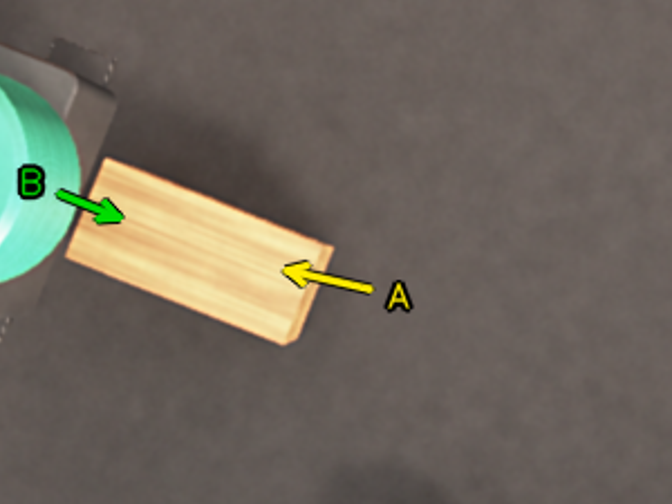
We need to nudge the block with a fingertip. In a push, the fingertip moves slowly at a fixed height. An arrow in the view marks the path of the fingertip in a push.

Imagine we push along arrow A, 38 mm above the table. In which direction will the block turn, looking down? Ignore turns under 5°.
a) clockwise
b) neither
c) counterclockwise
b
